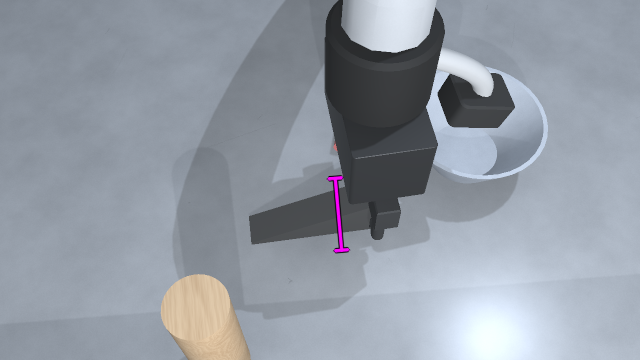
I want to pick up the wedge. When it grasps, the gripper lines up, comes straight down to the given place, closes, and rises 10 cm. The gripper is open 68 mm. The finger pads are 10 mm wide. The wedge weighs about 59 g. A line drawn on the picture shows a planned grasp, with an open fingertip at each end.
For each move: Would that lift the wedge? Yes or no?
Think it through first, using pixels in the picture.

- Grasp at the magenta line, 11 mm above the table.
Open fingertips: (335, 178) and (341, 250)
Way in: clear.
The fingers overlap it by 20 mm from their tips.
Width at the pads: 25 mm
Once gripped, the pads press on it about 5° from head-on.
Weight: about 59 g
Center of mass: (336, 211), 2 mm horizontally from the middle of where it's gripped
The pads can hold that.
Answer: Yes
